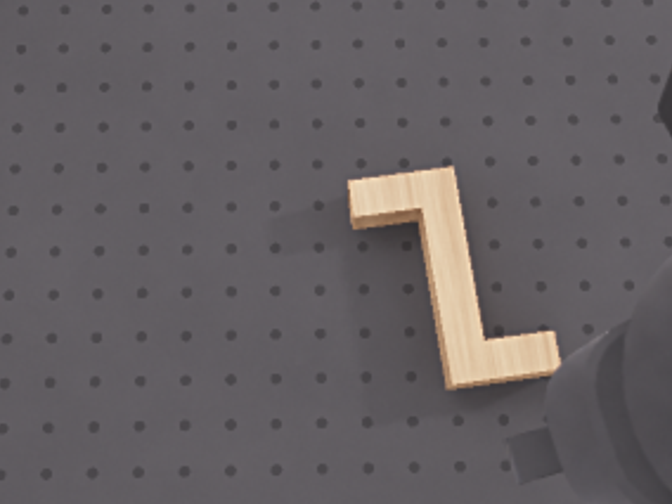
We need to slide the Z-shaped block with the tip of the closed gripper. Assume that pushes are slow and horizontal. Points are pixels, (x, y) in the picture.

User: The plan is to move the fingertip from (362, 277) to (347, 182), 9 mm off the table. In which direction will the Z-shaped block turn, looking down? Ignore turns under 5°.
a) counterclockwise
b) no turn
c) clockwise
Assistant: c
